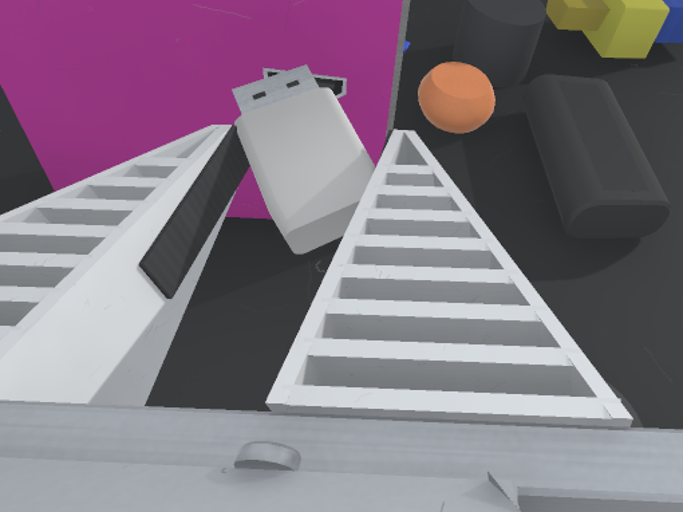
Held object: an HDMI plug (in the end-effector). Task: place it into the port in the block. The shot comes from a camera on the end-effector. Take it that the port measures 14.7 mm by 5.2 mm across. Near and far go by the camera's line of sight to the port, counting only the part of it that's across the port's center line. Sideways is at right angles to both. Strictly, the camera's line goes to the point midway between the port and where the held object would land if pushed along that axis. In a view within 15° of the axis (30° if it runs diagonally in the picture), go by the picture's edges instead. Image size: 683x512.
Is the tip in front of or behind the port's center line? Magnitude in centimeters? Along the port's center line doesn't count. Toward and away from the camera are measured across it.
In front, 0.4 cm
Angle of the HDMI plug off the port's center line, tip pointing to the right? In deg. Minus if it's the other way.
-24
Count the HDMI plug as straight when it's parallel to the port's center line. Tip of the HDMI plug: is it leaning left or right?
Left.
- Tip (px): (273, 84)
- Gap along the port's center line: 0.7 cm
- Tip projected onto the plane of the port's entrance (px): (279, 61)
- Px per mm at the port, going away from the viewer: 3.7
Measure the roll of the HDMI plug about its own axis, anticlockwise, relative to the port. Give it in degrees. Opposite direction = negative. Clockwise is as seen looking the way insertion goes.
15
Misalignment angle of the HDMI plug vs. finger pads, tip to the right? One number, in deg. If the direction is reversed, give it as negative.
-34
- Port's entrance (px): (305, 85)
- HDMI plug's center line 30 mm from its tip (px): (327, 195)
